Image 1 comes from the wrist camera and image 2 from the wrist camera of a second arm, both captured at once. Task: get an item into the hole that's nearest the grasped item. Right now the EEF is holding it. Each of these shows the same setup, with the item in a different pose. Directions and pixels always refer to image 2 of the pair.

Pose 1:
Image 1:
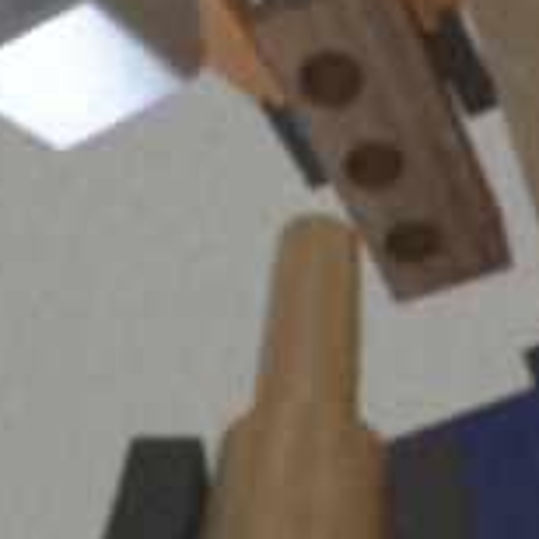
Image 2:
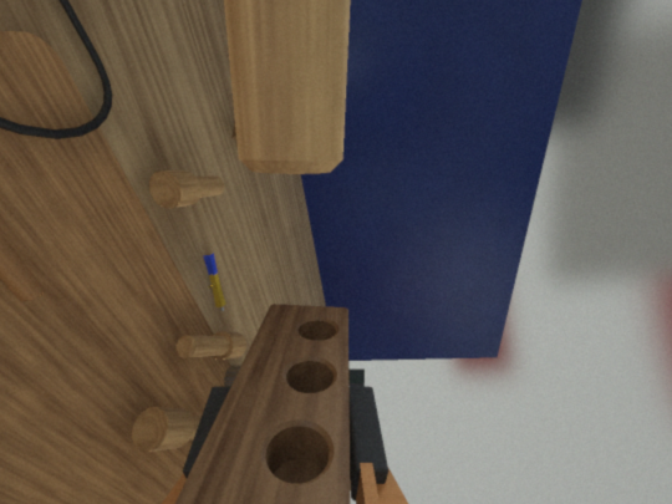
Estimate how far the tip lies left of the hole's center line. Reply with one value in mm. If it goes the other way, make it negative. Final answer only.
0.0
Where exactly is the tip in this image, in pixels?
(291, 170)
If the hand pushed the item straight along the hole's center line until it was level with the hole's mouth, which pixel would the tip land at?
(297, 449)
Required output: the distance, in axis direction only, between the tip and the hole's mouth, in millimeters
65.9 mm

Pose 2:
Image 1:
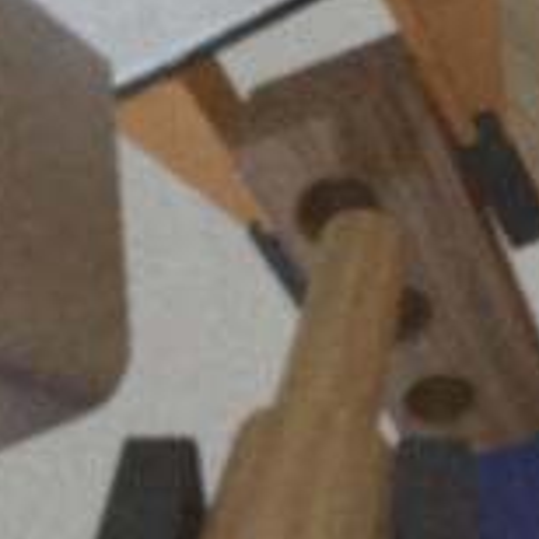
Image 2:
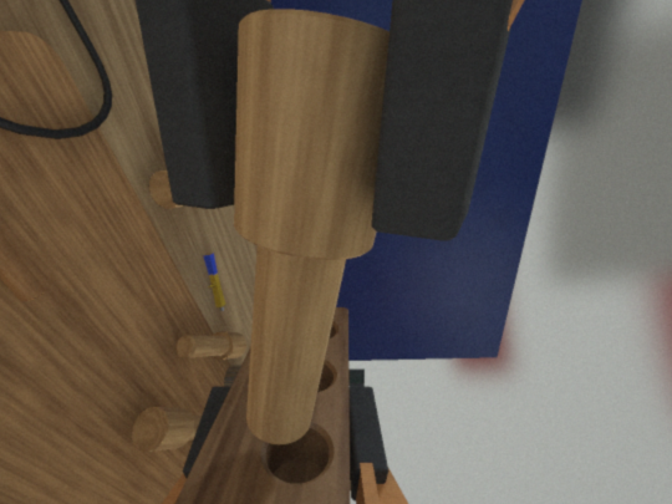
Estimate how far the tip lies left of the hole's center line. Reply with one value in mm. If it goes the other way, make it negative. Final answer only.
4.5
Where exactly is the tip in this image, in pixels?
(278, 419)
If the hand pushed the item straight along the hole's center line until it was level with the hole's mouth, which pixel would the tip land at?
(279, 439)
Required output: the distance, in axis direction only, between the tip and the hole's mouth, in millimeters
7.4 mm

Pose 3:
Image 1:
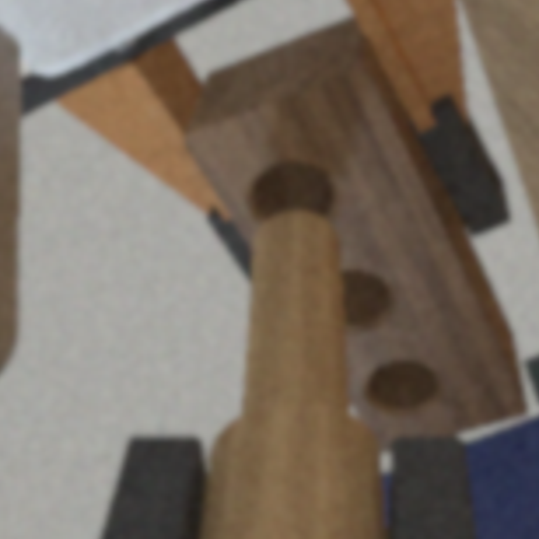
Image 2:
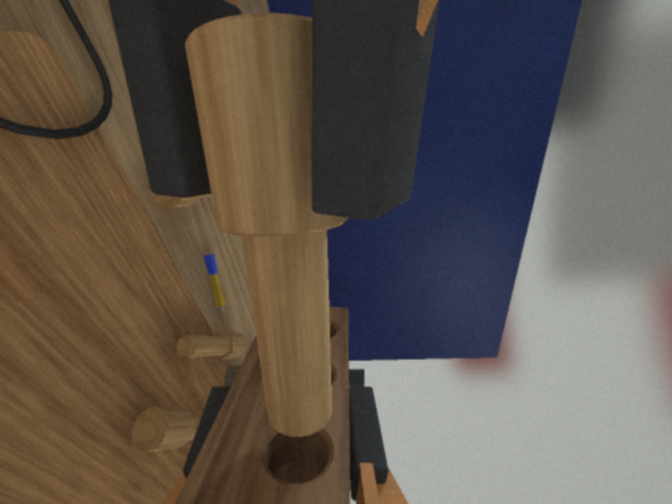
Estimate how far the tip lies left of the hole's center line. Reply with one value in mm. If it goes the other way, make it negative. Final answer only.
-0.9
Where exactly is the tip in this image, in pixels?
(300, 415)
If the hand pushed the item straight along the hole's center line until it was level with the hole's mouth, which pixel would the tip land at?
(300, 436)
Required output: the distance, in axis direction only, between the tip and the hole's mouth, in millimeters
8.0 mm

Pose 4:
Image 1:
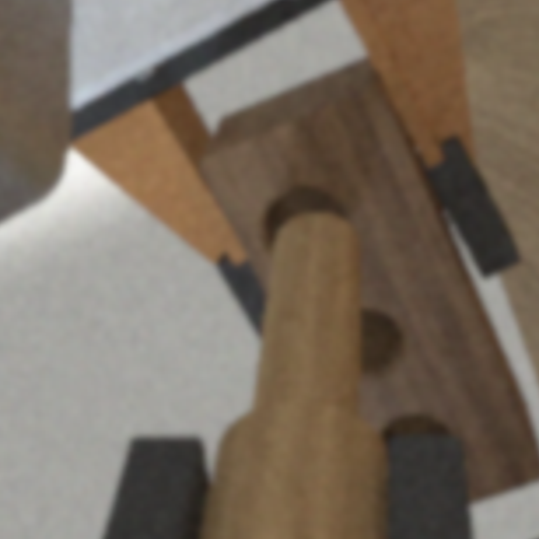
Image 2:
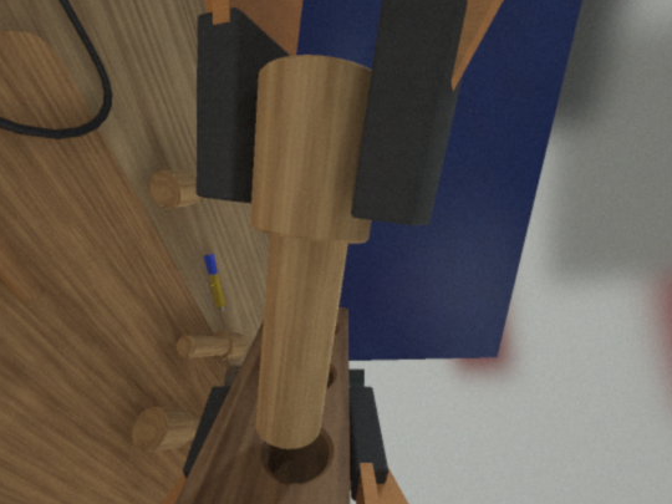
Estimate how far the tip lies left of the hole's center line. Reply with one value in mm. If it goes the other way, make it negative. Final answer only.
2.3
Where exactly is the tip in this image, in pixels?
(287, 429)
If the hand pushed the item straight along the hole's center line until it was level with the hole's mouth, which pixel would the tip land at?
(288, 444)
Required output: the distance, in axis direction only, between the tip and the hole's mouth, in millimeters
5.5 mm

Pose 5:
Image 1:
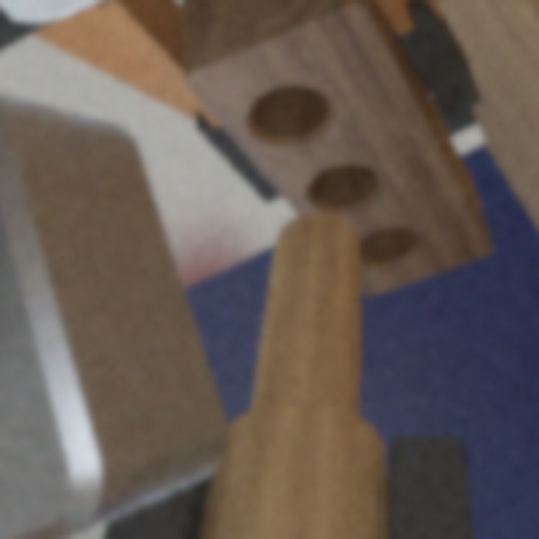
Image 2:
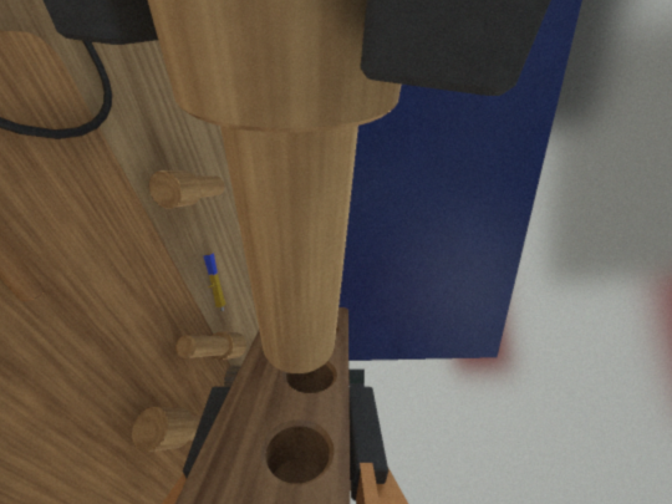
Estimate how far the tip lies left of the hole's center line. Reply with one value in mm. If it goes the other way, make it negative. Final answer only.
-0.8
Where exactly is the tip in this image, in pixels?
(298, 345)
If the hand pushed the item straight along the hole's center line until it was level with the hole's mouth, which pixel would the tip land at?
(300, 432)
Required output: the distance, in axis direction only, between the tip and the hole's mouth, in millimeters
28.4 mm
